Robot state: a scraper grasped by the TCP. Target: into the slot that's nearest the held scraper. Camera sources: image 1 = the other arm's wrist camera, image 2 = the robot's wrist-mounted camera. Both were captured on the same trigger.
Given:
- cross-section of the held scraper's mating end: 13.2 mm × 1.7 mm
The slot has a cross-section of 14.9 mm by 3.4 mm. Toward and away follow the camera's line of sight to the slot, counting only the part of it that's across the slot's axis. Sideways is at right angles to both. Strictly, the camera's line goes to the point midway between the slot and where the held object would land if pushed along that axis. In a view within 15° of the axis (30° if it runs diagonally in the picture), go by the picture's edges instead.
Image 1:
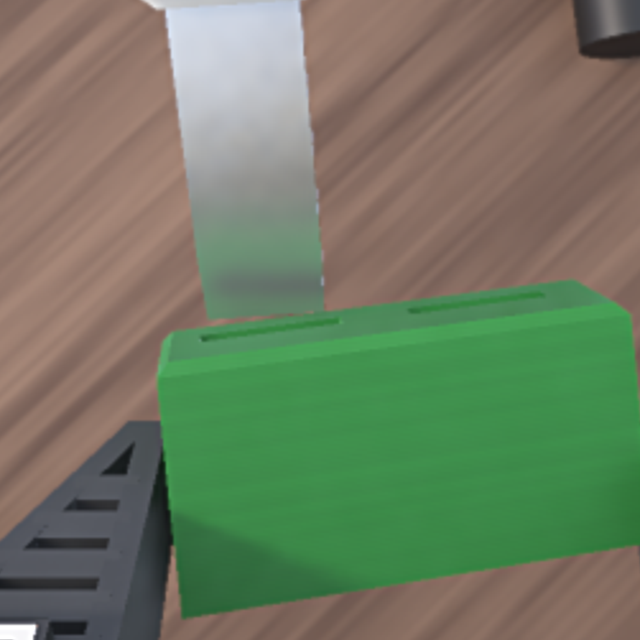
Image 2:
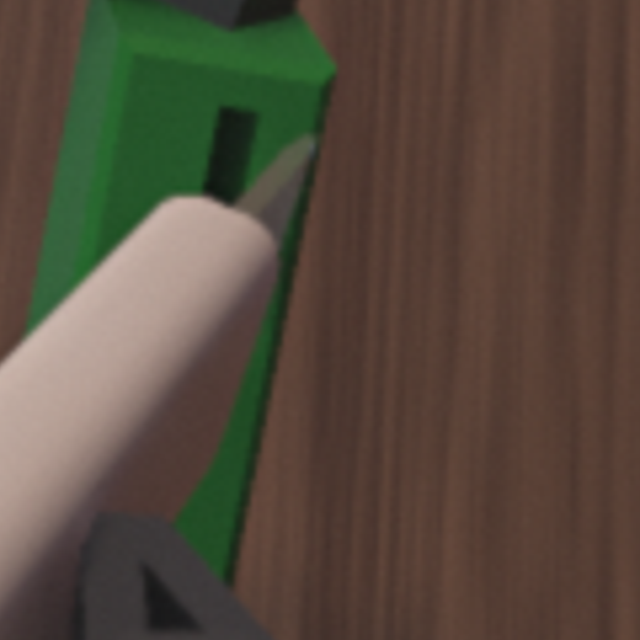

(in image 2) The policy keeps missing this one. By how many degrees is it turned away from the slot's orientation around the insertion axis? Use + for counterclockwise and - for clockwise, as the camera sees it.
-8°

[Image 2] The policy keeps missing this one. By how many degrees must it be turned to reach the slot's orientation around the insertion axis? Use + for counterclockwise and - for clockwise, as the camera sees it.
8°

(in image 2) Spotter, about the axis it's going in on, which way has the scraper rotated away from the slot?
Clockwise

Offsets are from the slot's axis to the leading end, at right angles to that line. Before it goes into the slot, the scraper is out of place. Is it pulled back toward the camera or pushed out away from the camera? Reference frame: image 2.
Pushed out

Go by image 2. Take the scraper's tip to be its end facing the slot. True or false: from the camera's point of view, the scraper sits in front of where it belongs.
False

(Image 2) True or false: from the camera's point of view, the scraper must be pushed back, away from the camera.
False

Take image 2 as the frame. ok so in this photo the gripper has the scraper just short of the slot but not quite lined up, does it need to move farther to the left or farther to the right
farther to the left

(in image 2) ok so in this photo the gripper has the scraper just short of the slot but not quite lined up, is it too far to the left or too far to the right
too far to the right

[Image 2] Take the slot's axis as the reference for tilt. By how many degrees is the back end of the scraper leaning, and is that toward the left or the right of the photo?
16°, toward the left.

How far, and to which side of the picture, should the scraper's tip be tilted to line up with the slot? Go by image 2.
16° to the left

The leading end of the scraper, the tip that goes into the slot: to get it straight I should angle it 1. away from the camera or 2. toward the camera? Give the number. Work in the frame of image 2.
2
